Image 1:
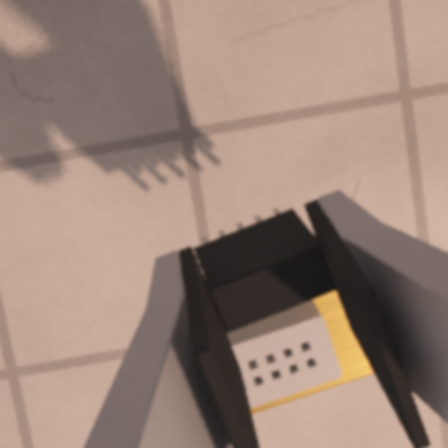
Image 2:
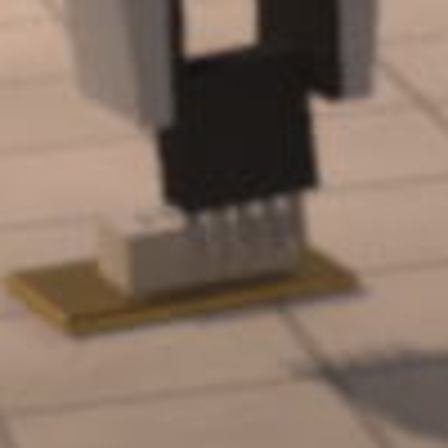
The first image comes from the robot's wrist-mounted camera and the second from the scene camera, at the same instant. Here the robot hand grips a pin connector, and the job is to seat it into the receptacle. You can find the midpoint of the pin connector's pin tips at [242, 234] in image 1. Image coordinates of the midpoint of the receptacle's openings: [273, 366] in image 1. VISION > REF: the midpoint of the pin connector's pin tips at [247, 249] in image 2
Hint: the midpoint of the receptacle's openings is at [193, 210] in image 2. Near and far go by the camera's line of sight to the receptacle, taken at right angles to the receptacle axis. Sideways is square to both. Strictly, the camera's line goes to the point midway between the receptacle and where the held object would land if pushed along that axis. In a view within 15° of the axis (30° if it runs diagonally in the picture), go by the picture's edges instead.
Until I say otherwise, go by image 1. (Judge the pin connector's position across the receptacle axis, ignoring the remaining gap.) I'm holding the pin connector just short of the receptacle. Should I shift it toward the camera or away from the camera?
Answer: I should shift it away from the camera.
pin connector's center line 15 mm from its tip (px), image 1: [260, 265]
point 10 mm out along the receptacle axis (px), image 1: [283, 394]
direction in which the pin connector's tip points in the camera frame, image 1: [-0.06, -0.17, 0.98]
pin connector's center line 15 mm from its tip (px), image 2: [234, 134]
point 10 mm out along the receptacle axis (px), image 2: [187, 137]
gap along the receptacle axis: 1.8 mm
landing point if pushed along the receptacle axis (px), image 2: [248, 263]
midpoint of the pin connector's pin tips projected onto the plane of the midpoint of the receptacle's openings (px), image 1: [241, 230]

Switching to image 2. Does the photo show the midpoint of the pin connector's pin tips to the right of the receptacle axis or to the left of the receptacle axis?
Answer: right

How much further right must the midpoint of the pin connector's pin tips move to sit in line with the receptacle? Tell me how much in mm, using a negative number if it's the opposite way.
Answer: -6.7
